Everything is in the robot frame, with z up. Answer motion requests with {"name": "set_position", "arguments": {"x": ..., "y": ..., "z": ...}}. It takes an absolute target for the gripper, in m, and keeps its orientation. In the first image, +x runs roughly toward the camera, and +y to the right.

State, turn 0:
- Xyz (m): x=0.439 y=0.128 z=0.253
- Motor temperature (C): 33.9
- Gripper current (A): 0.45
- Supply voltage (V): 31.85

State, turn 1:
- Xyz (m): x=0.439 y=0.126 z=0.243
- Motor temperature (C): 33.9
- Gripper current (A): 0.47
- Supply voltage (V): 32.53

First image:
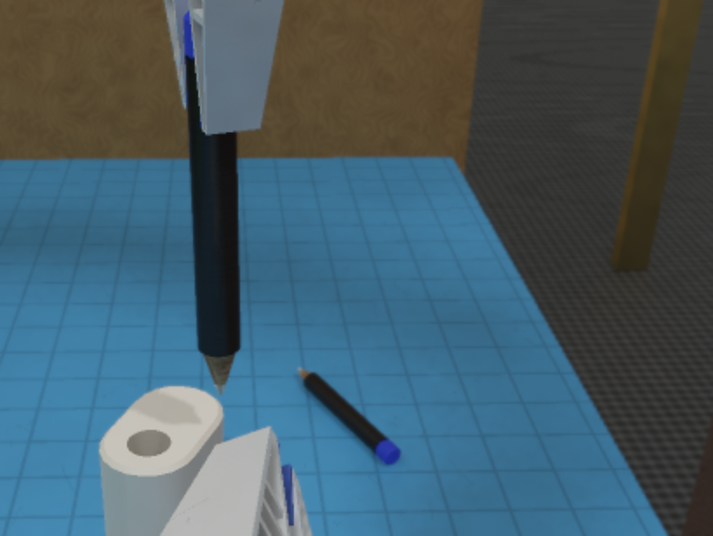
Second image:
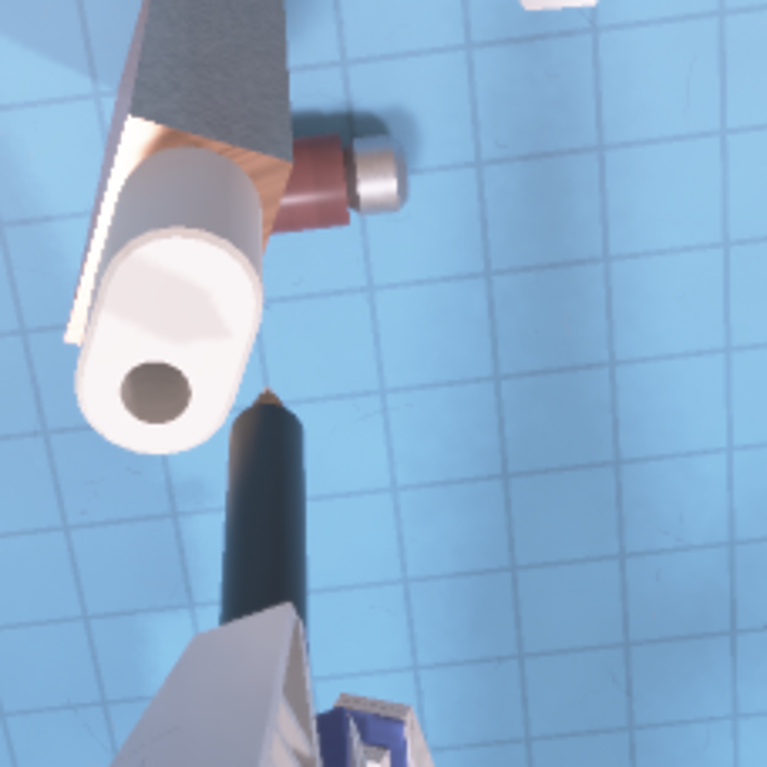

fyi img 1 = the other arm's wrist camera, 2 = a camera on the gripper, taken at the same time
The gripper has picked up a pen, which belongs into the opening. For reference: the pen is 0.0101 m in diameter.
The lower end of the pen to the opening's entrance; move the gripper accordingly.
{"name": "set_position", "arguments": {"x": 0.442, "y": 0.109, "z": 0.232}}
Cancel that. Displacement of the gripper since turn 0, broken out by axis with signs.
x=0.000 y=-0.002 z=-0.010
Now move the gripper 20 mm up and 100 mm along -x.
{"name": "set_position", "arguments": {"x": 0.339, "y": 0.126, "z": 0.263}}
